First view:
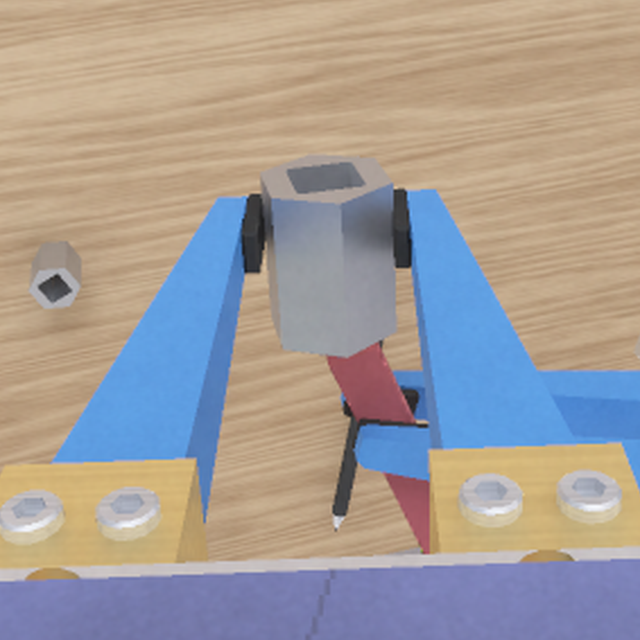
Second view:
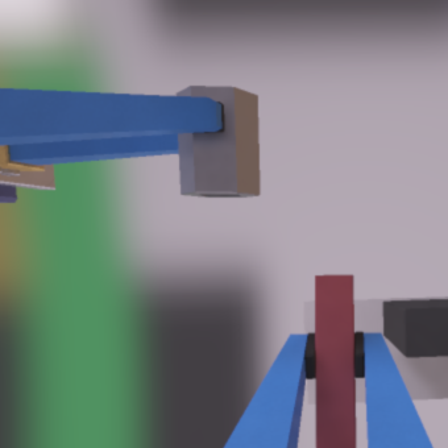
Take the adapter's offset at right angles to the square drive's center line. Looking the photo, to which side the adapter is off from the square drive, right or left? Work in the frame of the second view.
Left
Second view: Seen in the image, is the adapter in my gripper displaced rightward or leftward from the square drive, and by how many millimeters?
Leftward, 29 mm
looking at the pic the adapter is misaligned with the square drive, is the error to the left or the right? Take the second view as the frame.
to the left
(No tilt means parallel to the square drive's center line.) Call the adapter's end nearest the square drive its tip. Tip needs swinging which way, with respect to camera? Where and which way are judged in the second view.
Toward the camera.
